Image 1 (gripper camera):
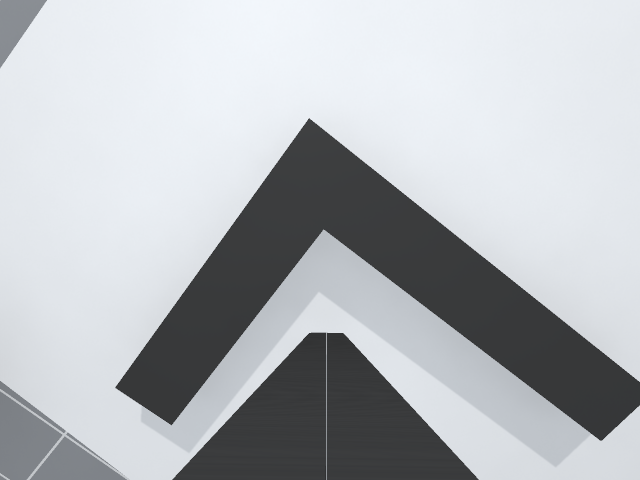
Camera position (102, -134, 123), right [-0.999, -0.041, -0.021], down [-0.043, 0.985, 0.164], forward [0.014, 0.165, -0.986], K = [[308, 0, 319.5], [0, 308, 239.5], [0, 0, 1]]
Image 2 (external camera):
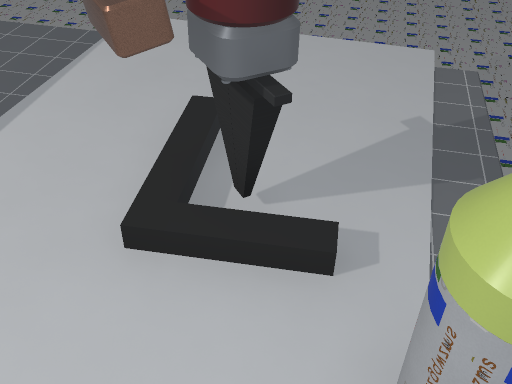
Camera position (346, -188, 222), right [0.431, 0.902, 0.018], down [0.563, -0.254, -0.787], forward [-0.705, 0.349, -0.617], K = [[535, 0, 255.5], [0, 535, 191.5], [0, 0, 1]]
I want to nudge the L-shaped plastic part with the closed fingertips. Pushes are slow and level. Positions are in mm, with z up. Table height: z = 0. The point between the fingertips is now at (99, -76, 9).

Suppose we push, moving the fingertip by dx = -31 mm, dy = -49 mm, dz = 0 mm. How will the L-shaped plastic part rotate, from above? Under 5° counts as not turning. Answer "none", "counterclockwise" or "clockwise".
none
